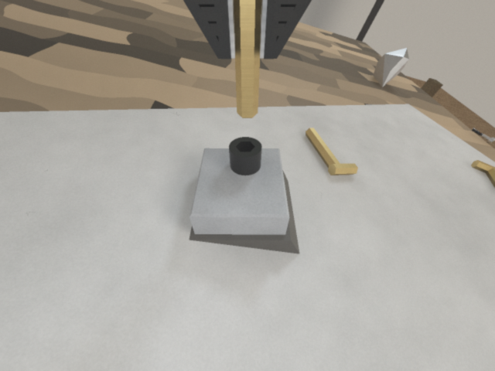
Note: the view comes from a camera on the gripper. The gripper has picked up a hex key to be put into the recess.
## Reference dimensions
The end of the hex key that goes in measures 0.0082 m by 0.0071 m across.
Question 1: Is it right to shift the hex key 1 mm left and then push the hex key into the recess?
Yes. It's already straight, so go ahead.
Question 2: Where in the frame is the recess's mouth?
(245, 146)
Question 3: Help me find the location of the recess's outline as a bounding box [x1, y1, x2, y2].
[236, 141, 254, 151]
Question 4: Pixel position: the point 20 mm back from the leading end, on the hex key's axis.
(247, 58)
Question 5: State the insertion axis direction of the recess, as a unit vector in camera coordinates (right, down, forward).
[0.00, 0.68, 0.73]
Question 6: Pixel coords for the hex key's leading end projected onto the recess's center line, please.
(245, 114)
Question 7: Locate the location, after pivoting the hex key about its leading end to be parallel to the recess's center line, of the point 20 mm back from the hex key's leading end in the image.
(247, 58)
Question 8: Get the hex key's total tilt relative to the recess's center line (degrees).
0
